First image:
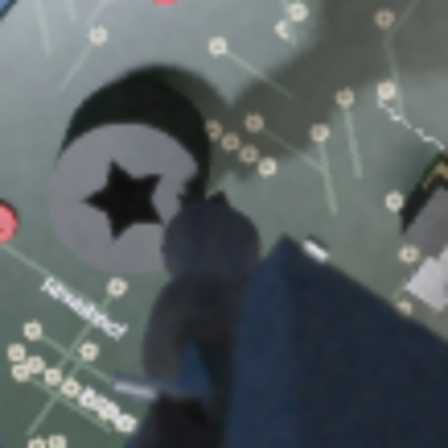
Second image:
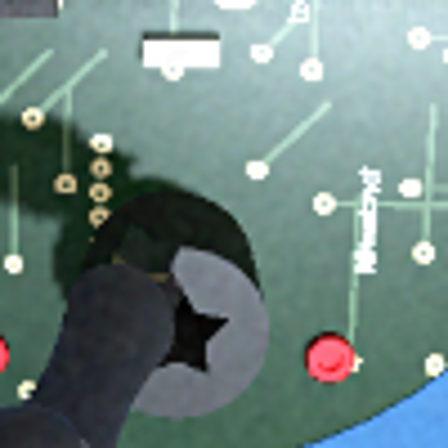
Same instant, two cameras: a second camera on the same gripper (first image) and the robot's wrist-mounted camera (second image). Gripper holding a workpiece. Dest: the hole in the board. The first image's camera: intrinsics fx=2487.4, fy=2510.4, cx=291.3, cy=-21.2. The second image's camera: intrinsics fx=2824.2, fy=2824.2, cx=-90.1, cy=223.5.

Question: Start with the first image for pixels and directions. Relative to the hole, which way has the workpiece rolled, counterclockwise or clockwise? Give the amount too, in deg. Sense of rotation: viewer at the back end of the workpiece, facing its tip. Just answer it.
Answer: Counterclockwise, 20°

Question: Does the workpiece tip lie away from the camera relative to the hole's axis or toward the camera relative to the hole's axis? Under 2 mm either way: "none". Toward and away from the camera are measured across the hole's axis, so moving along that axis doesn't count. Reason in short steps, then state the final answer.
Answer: The first image: tip at (200, 219), hole at (126, 199)
The second image: tip at (148, 259), hole at (177, 334)
Let g be the gap along the axis, d the offset away from the first image's camera, and s the offset to the right in the first image
s ≈ 7.3 mm
In the first image it looks 0.3 mm out along the axis: 0.33 g + 0.94 d - 0.04 s = 0.3
In the second image it looks -6.4 mm out along the axis: 0.37 g - 0.24 d - 0.9 s = -6.4
Solving: g = 0.7 mm, d = 0.4 mm
So: none

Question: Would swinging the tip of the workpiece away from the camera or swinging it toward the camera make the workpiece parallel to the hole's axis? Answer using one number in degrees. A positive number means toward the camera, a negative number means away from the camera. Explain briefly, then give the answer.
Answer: Tip at (200, 219)
30 mm back along its center line: (225, 284)
If it were straight, that would be at (184, 341)
The difference has a component of 60.8 px toward the camera
At about 11.36 px/mm, that's 60.8 / 11.36 = 5.4 mm
Its back end leans asin(5.4 / 30) = 10° that way, so its tip points away from the camera
So: +10

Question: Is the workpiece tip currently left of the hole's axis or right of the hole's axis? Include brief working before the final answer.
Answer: Tip at (200, 219), hole at (126, 199)
Gap along the axis ≈ 0.7 mm
Pushed straight in, it lands at (200, 217)
Its miss has a component of 76.3 px right
Scale that way ≈ 10.5 px/mm
Offset = 76.3 / 10.5 = 7.3 mm
So: Right
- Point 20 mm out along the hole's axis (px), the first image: (109, 275)
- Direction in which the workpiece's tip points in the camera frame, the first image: [-0.11, -0.08, 0.99]
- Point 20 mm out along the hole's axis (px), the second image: (192, 429)
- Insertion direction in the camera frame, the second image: [0.03, -0.32, 0.95]
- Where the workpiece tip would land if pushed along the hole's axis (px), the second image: (148, 256)

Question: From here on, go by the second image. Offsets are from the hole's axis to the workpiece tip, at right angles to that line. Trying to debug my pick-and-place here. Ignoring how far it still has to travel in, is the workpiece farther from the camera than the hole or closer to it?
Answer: Closer

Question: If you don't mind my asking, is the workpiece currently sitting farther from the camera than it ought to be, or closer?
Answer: closer

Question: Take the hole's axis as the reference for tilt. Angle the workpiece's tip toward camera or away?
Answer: toward

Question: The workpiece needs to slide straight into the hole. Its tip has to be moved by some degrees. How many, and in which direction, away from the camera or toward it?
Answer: 2 degrees, toward the camera.
